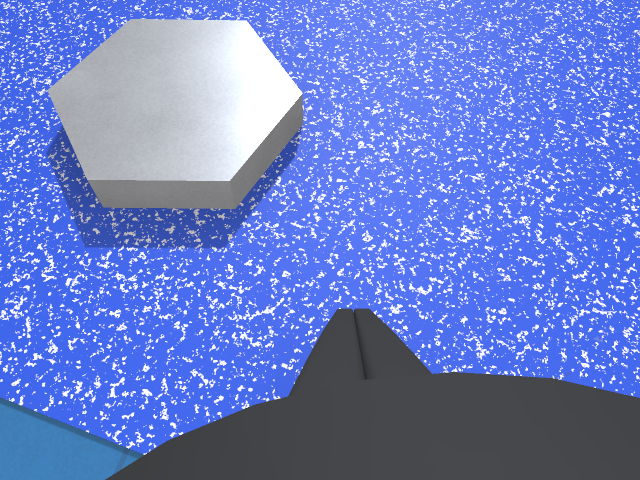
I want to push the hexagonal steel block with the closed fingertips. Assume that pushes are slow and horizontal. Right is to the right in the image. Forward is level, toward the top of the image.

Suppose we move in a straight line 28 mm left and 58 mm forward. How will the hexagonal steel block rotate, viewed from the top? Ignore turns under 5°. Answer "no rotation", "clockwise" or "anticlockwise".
anticlockwise
